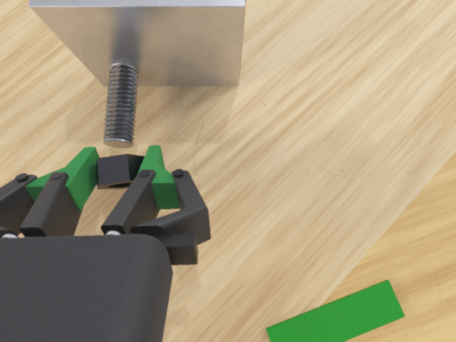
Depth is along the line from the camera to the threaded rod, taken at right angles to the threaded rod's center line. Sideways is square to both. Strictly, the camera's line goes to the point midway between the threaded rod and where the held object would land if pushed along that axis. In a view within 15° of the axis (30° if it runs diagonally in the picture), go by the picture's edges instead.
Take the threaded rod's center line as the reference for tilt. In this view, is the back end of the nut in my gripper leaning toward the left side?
No

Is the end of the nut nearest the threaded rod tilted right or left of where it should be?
left

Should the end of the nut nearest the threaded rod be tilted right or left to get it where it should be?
right

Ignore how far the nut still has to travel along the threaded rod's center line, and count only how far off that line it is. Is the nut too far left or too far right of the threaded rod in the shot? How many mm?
Right, 3 mm

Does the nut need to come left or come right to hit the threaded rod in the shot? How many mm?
Left, 3 mm

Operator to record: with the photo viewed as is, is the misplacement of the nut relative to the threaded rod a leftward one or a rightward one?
Rightward
